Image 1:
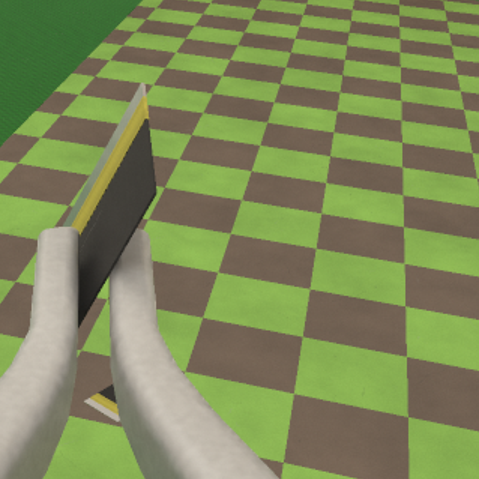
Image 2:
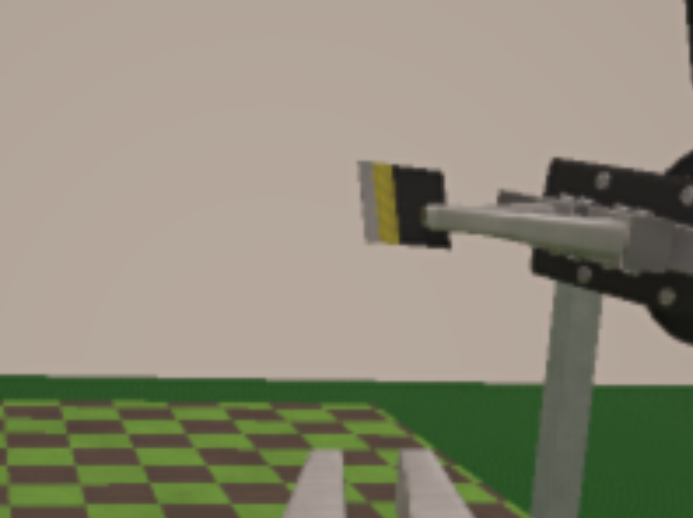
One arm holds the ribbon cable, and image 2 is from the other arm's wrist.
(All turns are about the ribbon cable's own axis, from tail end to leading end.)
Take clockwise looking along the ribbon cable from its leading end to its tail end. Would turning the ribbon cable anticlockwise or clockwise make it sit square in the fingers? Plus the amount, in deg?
26.1° clockwise
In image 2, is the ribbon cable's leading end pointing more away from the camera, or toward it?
toward
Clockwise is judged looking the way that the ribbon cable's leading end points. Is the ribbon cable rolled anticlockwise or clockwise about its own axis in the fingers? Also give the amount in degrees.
26.1° clockwise
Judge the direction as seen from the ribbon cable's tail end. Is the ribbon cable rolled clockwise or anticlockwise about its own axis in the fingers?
clockwise
